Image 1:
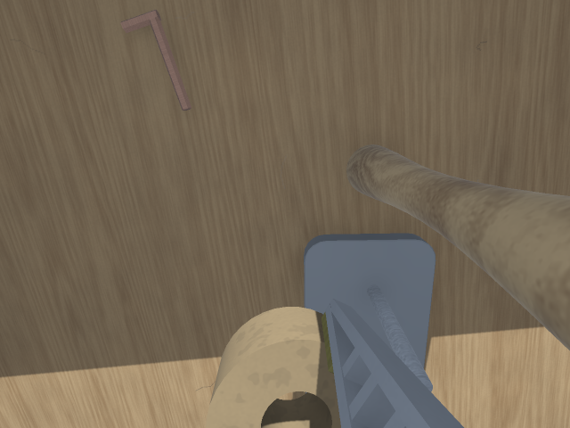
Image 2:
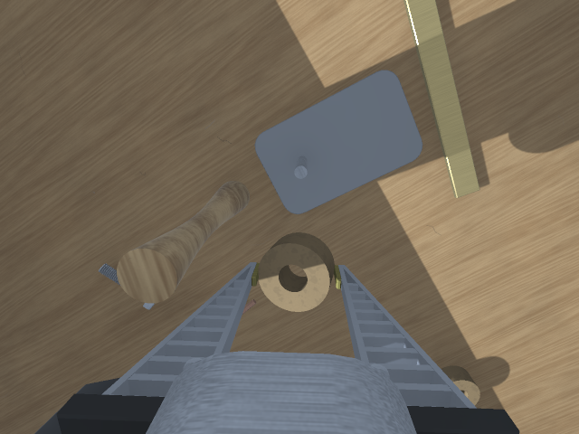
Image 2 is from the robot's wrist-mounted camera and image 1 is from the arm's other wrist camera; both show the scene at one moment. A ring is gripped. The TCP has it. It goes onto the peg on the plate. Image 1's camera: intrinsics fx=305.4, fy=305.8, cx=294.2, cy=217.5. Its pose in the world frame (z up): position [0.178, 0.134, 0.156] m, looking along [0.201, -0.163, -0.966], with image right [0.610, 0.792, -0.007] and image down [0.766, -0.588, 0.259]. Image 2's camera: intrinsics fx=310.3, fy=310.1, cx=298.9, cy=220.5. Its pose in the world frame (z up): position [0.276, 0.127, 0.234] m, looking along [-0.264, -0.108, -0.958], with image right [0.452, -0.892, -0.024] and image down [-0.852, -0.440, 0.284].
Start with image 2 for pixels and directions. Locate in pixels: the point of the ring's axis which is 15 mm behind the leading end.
(293, 277)
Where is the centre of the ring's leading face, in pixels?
(301, 264)
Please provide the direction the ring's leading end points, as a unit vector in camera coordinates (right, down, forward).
[0.24, -0.25, 0.94]
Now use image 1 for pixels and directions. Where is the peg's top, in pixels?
(422, 388)
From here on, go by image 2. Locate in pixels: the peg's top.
(300, 172)
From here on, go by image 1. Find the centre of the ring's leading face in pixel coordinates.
(289, 373)
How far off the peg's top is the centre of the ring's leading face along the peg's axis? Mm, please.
14 mm
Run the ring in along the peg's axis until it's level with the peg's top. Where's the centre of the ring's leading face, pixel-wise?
(290, 335)
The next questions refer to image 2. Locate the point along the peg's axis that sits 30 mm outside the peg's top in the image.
(299, 182)
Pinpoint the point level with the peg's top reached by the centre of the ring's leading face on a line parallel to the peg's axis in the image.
(301, 252)
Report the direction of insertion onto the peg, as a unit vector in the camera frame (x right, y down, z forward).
[0.02, -0.28, 0.96]
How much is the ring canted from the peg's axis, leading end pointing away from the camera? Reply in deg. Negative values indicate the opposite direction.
+1
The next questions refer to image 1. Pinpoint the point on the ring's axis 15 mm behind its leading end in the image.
(296, 421)
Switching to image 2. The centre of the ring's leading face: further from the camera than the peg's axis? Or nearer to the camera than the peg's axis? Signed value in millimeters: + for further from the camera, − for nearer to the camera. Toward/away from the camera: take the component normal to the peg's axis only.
+42
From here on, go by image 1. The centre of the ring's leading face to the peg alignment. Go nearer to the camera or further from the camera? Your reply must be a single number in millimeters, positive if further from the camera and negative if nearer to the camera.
+27
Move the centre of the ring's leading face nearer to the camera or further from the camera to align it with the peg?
further
